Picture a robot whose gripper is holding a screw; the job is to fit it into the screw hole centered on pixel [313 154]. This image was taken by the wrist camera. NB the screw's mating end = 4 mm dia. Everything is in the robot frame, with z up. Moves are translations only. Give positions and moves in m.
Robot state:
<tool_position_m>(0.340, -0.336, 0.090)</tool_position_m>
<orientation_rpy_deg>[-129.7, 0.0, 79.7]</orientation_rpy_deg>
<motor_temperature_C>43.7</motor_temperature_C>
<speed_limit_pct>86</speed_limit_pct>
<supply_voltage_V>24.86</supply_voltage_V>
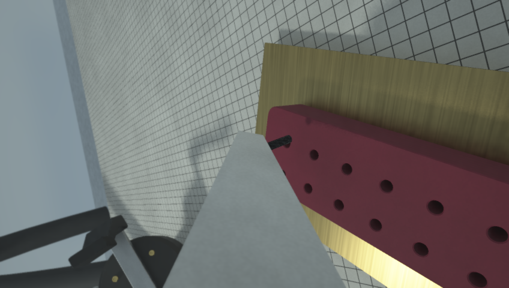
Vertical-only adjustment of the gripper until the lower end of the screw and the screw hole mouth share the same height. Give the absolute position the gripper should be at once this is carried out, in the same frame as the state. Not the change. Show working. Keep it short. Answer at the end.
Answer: Now at (0.340, -0.336, 0.090)
Move by (0.000, 0.000, -0.011)
x: 0.340 + 0.000 = 0.340
y: -0.336 + 0.000 = -0.336
z: 0.090 - 0.011 = 0.079
=> (0.340, -0.336, 0.079)
